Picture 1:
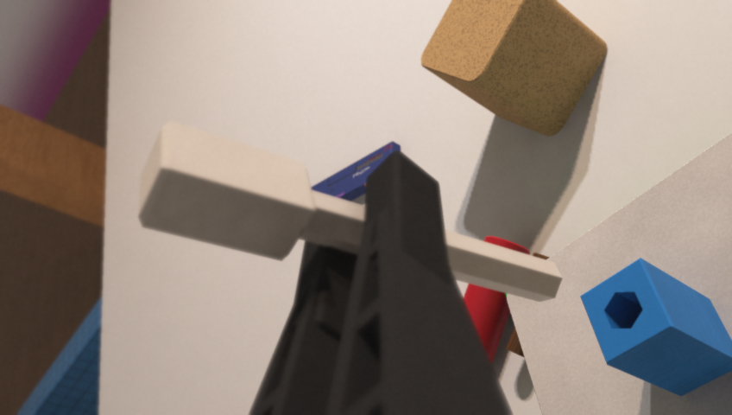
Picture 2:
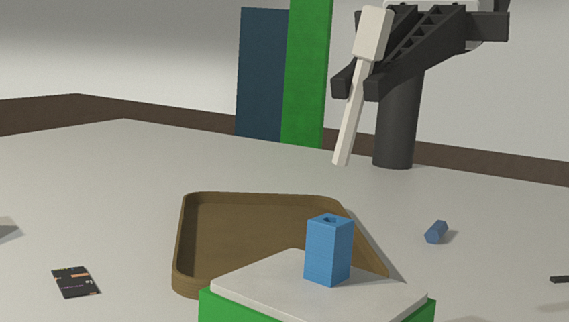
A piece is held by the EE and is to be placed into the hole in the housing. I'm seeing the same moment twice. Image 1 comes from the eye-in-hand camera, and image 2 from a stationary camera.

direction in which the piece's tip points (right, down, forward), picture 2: [-0.21, 0.93, 0.30]

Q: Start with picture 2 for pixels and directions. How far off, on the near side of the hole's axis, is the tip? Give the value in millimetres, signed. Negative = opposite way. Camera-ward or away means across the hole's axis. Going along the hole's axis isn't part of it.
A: -3.0

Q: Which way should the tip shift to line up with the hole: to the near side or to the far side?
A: near side

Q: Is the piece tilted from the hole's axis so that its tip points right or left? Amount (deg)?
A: 9° left
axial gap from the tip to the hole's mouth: 29.9 mm

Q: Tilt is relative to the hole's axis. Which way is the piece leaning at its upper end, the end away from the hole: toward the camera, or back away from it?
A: Toward the camera
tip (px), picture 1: (547, 282)
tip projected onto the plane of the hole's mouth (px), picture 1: (628, 322)
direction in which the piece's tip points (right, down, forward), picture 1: [0.85, 0.26, 0.46]
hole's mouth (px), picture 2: (331, 219)

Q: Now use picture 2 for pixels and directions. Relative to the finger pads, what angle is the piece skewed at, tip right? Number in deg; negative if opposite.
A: -12

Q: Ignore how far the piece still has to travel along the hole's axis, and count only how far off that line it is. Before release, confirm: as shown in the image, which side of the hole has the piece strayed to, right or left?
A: Right
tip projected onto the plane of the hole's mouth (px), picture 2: (334, 218)
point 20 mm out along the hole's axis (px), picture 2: (334, 183)
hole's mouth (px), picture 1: (622, 310)

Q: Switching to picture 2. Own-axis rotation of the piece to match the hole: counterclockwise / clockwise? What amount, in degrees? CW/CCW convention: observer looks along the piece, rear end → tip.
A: 7° clockwise
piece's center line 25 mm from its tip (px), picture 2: (351, 118)
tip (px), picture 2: (339, 163)
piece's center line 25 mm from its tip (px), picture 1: (448, 254)
